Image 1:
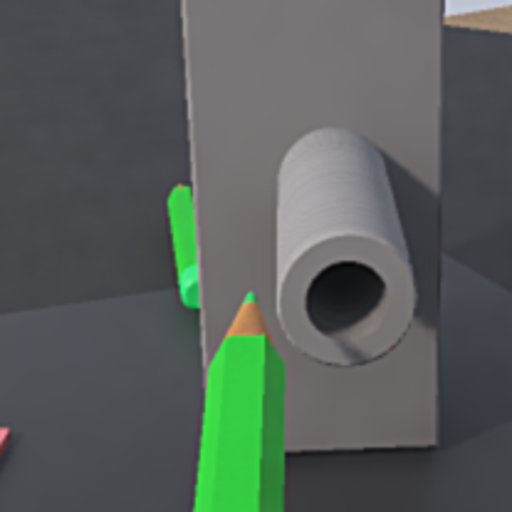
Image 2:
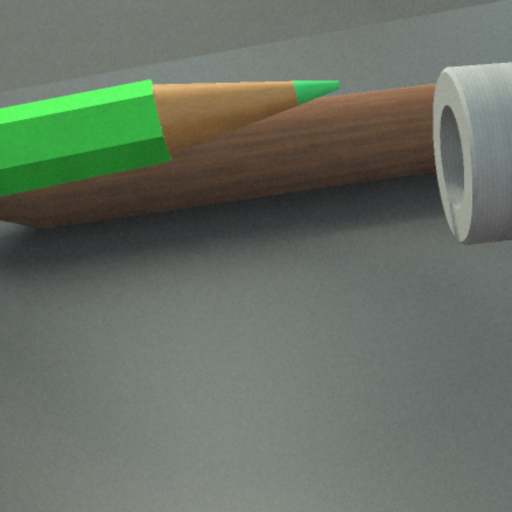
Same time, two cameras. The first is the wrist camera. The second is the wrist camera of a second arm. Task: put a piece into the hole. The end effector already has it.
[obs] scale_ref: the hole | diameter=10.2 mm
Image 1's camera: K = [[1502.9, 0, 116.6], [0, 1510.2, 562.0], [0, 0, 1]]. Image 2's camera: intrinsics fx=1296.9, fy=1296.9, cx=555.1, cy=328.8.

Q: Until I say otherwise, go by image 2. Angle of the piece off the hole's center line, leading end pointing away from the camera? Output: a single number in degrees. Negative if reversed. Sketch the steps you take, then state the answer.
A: If it were straight, the piece would be seen about 82° from end-on
It's seen about 86° from end-on
Its tail end leans 86 - 82 = 4° farther from the camera, so its leading end points closer to the camera
Answer: -4

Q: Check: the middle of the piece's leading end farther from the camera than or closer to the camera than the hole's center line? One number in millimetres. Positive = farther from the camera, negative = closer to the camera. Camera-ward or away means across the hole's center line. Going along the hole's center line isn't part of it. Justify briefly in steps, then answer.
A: Image 2: leading end at [338, 84], hole at [451, 157]
Image 1: leading end at [251, 295], hole at [346, 301]
Let g be the gap along the axis, d the offset away from image 2's camera, and s the offset downward in image 2
s ≈ -8.1 mm
In image 2 it looks 10.6 mm out along the axis: 0.98 g + 0.21 d + 0.01 s = 10.6
In image 1 it looks -11.0 mm across the axis (right is positive): -0.96 d + 0.28 s = -11.0
Solving: g = 8.9 mm, d = 9.1 mm
Answer: 9.1

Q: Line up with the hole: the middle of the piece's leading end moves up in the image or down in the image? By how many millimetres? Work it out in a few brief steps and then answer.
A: Leading end at [338, 84], hole at [451, 157]
Gap along the axis ≈ 9.0 mm
Pushed straight in, it lands at [425, 78]
Its miss has a component of 81.5 px up in the image
Scale that way ≈ 10.04 px/mm
Offset = 81.5 / 10.04 = 8.1 mm
Answer: 8.1 mm down

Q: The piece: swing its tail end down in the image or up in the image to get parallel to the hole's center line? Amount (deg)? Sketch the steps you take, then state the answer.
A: Leading end at [338, 84]
30 mm back along its center line: [35, 145]
If it were straight, that would be at [25, 109]
The difference has a component of 36.8 px down in the image
At about 10.56 px/mm, that's 36.8 / 10.56 = 3.5 mm
Its tail end leans asin(3.5 / 30) = 7° that way, so its leading end points up in the image
Answer: 7 degrees up
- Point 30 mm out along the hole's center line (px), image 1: [357, 386]
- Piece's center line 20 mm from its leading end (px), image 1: [246, 374]
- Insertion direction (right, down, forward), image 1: [0.10, -0.46, 0.88]
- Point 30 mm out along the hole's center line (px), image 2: [133, 188]
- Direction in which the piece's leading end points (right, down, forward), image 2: [0.95, -0.23, 0.19]
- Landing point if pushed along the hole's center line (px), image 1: [252, 273]
